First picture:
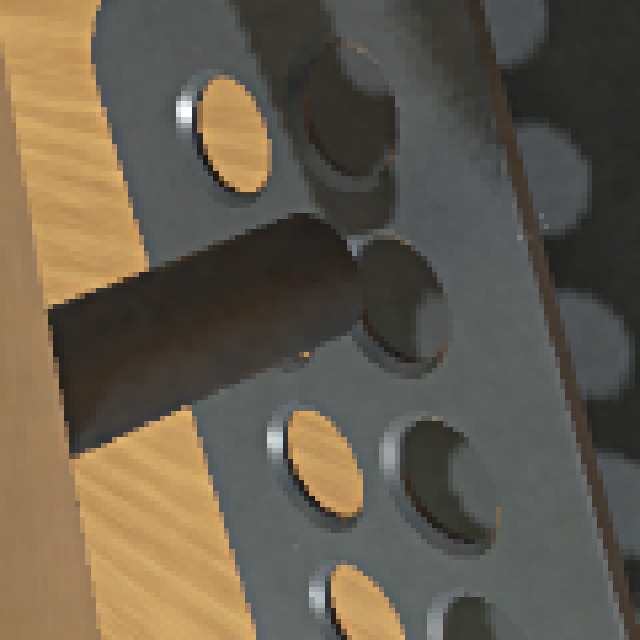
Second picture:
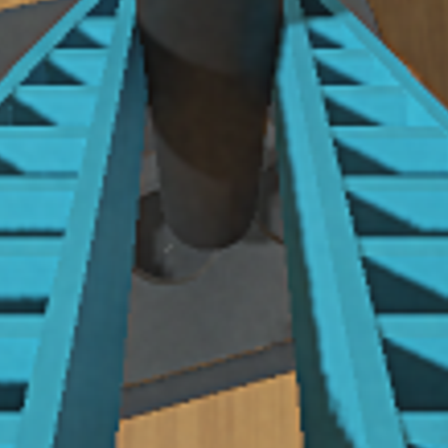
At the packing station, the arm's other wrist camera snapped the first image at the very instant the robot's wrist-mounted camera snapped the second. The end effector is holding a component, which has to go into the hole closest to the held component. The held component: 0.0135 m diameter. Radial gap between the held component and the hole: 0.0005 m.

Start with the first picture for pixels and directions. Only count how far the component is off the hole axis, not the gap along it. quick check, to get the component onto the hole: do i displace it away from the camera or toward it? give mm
away from the camera, 2 mm
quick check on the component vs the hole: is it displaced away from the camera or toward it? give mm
toward the camera, 2 mm
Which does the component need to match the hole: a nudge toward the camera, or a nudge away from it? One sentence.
It needs a nudge away from the camera.
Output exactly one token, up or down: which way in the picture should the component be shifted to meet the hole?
down
